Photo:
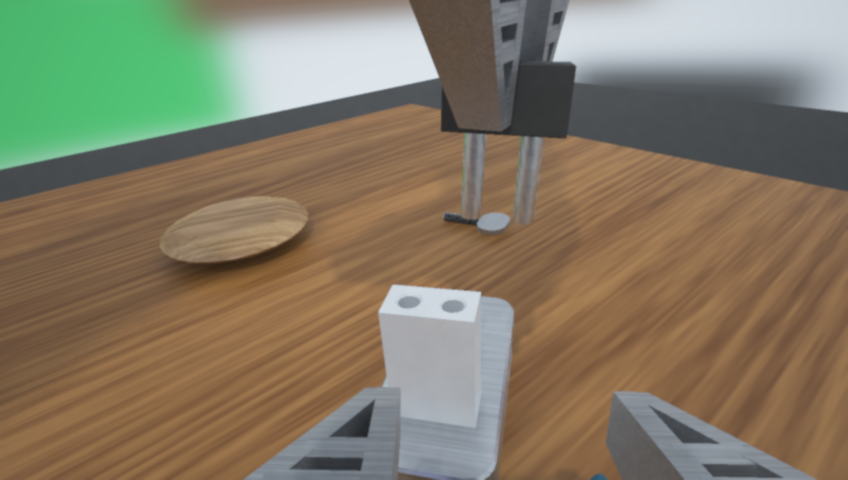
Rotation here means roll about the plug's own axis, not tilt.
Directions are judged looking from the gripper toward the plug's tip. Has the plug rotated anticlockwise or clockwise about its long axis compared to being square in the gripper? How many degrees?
16 degrees anticlockwise

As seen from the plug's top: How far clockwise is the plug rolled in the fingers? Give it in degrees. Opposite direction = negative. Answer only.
-16

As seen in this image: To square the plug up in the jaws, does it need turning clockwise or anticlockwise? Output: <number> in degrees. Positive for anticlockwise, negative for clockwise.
-16

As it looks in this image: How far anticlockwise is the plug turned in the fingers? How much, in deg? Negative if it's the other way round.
16

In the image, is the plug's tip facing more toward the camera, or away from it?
away
